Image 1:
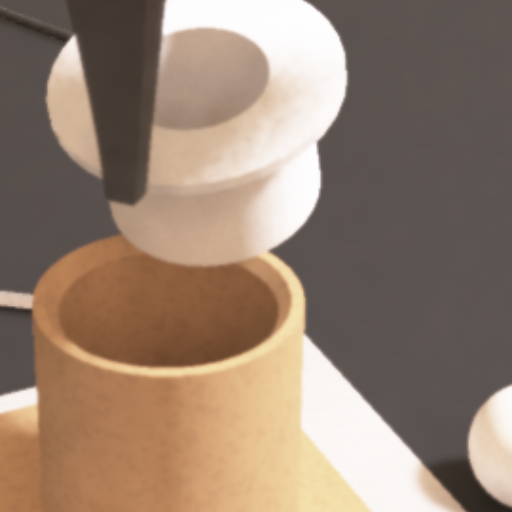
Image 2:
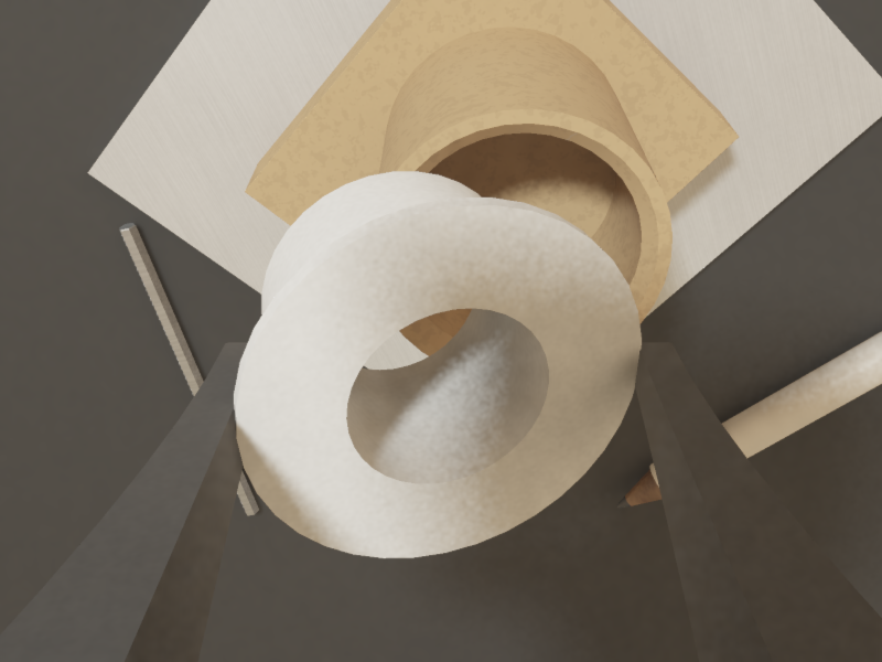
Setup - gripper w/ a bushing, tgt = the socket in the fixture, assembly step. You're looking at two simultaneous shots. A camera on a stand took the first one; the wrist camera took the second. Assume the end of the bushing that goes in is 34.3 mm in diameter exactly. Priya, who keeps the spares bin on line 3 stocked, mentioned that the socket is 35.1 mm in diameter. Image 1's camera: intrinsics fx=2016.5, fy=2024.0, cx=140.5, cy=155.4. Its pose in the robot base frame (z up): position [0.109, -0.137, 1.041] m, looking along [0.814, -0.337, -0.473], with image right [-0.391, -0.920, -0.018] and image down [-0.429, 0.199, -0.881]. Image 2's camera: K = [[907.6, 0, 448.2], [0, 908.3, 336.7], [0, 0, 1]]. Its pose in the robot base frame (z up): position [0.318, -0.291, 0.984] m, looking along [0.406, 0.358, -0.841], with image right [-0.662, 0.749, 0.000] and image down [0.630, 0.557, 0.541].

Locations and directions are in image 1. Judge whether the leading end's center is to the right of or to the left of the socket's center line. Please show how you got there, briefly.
Leading end at [214, 186], socket at [168, 298]
Gap along the axis ≈ 11.4 mm
Pushed straight in, it lands at [214, 247]
Its miss has a component of 46.4 px to the right
Scale that way ≈ 6.2 px/mm
Offset = 46.4 / 6.2 = 7.5 mm
=> Right
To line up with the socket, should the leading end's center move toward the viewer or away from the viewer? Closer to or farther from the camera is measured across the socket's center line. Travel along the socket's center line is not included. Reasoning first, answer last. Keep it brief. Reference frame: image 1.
Image 1: leading end at [214, 186], socket at [168, 298]
Image 2: leading end at [393, 295], socket at [519, 257]
Let g be the gap along the axis, d the offset away from image 1's camera, and s the offset to the right in image 1
s ≈ 7.5 mm
In image 1 it looks 17.9 mm out along the axis: 0.85 g + 0.53 d - 0.01 s = 17.9
In image 2 it looks -17.0 mm across the axis (right is positive): -0.97 d - 0.26 s = -17.0
Solving: g = 11.5 mm, d = 15.5 mm
=> Toward
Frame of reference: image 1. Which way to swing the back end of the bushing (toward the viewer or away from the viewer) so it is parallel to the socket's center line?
Away
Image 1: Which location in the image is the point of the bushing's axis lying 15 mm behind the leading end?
[202, 120]
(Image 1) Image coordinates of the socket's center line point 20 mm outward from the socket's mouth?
[166, 187]
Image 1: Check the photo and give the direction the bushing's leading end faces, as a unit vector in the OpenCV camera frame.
[0.15, 0.71, 0.69]
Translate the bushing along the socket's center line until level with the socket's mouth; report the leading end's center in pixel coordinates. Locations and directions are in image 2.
[397, 254]
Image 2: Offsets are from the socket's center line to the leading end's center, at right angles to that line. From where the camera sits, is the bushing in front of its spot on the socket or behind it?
in front
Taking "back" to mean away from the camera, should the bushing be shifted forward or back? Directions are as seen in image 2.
back
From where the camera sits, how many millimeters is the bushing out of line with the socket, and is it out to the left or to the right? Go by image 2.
17.3 mm, to the left
